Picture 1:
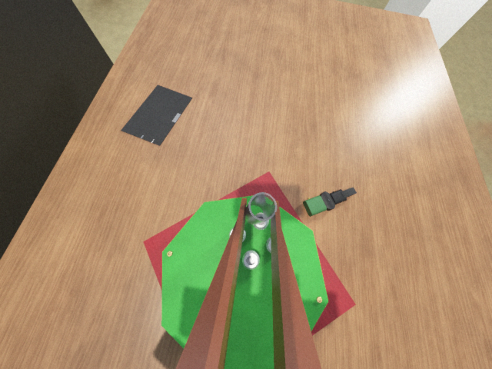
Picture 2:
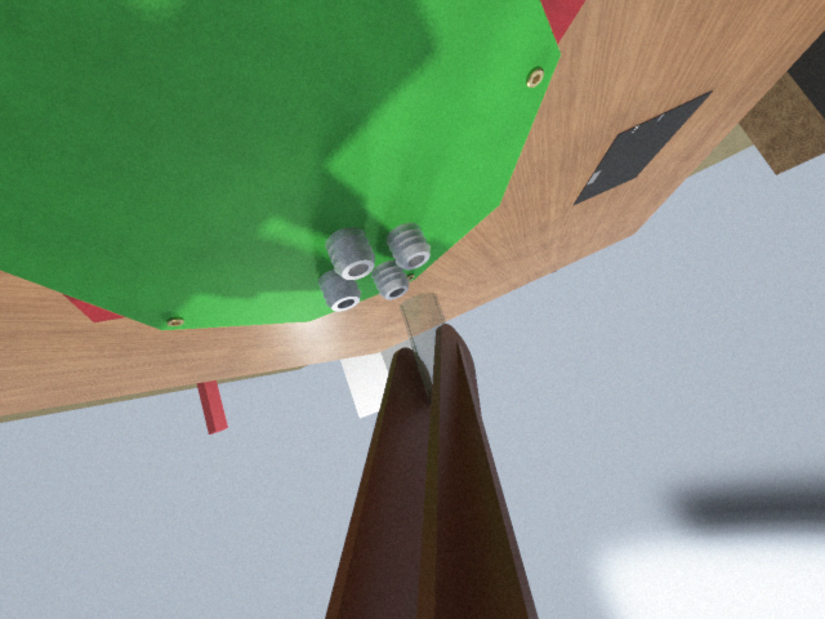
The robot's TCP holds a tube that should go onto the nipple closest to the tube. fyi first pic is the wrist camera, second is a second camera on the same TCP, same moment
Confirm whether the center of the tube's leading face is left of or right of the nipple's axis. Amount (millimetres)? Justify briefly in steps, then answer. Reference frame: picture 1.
Leading end at [254, 214], nipple at [260, 220]
Gap along the axis ≈ 7.2 mm
Pushed straight on, it lands at [254, 215]
Its miss has a component of 6.1 px left
Scale that way ≈ 1.15 px/mm
Offset = 6.1 / 1.15 = 5.3 mm
=> Left, 5.3 mm

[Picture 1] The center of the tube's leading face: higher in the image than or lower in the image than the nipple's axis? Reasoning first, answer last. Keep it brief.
Leading end at [254, 214], nipple at [260, 220]
Gap along the axis ≈ 7.2 mm
Pushed straight on, it lands at [254, 215]
Its miss has a component of 5.2 px up in the image
Scale that way ≈ 1.16 px/mm
Offset = 5.2 / 1.16 = 4.5 mm
=> Higher

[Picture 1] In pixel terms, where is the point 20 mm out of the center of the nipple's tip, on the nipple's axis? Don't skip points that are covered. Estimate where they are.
[261, 217]

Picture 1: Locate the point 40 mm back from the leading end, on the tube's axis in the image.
[262, 207]

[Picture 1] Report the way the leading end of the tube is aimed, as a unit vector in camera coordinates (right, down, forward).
[-0.11, 0.26, 0.96]

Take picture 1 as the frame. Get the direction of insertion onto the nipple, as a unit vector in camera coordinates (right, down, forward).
[0.02, 0.28, 0.96]

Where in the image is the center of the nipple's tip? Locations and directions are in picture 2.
[396, 292]

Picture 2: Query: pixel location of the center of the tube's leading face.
[417, 301]

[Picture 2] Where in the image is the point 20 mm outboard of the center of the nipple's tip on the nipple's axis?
[415, 332]

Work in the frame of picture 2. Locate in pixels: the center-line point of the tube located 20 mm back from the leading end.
[432, 343]

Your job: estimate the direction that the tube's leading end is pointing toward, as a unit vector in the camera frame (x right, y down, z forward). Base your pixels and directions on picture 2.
[-0.31, -0.92, 0.25]

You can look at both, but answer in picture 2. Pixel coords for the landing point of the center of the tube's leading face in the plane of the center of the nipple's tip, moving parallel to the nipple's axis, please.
[411, 287]

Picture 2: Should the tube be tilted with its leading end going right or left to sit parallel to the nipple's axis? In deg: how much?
Left, 7 degrees

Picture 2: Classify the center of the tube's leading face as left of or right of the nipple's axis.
Right

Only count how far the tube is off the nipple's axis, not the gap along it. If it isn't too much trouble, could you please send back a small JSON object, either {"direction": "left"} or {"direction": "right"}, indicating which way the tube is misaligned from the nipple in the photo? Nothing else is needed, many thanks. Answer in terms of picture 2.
{"direction": "right"}
